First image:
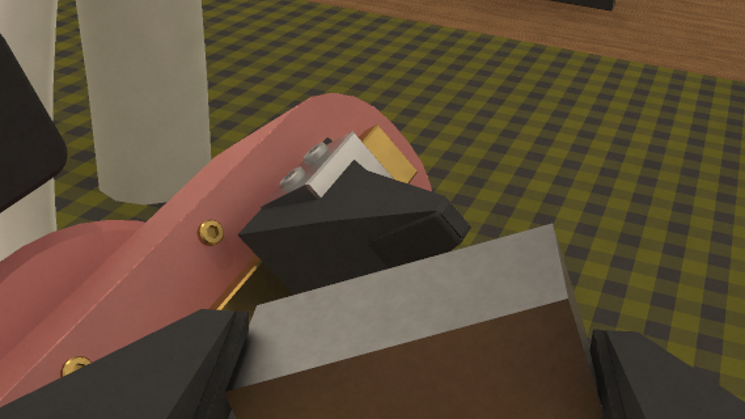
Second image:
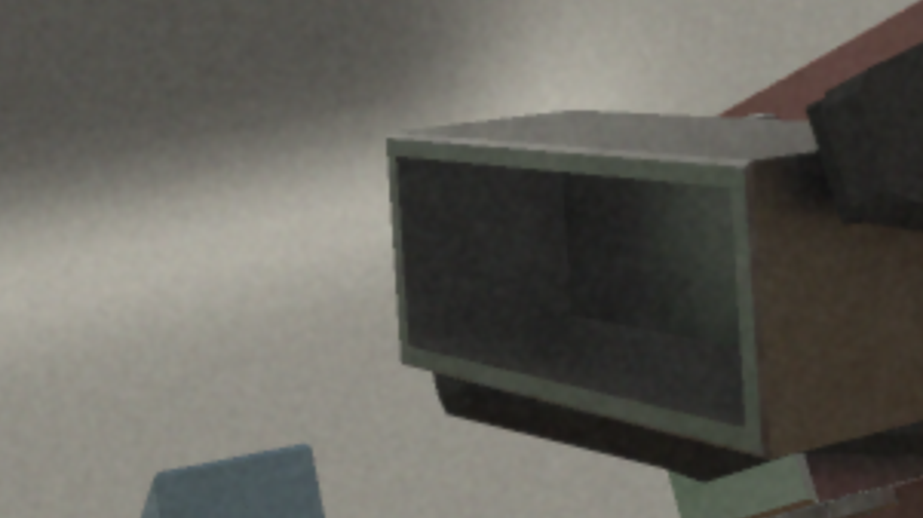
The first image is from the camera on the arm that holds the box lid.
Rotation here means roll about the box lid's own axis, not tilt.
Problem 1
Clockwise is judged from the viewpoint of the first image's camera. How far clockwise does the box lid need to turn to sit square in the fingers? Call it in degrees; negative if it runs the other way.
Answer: 21

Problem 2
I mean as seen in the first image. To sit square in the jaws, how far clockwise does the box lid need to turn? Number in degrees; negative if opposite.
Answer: 21

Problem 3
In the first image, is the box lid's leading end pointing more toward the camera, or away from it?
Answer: away

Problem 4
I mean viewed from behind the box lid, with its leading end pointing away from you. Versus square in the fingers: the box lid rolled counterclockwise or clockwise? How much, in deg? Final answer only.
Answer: counterclockwise, 21 deg
